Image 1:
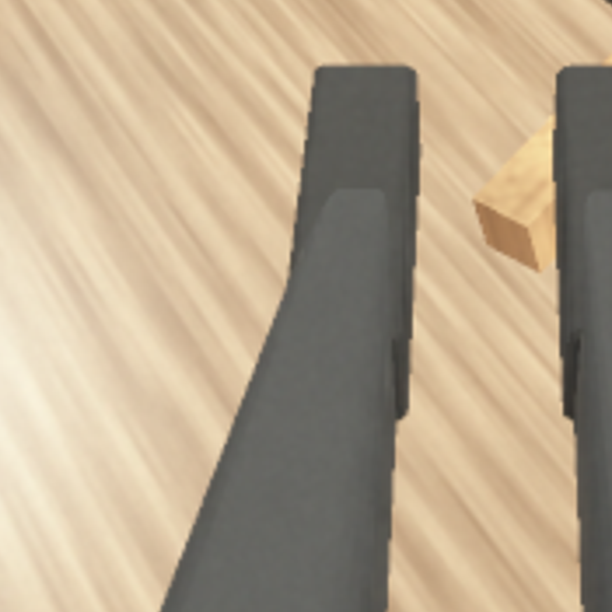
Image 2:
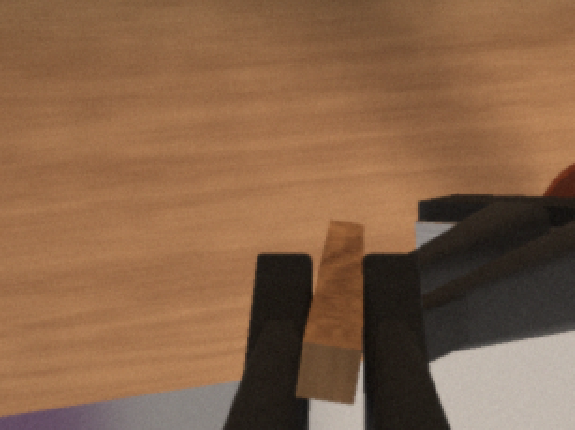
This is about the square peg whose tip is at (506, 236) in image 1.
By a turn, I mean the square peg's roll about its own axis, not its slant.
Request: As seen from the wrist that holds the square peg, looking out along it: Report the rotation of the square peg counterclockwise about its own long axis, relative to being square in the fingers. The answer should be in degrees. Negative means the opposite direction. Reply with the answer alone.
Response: -7.6
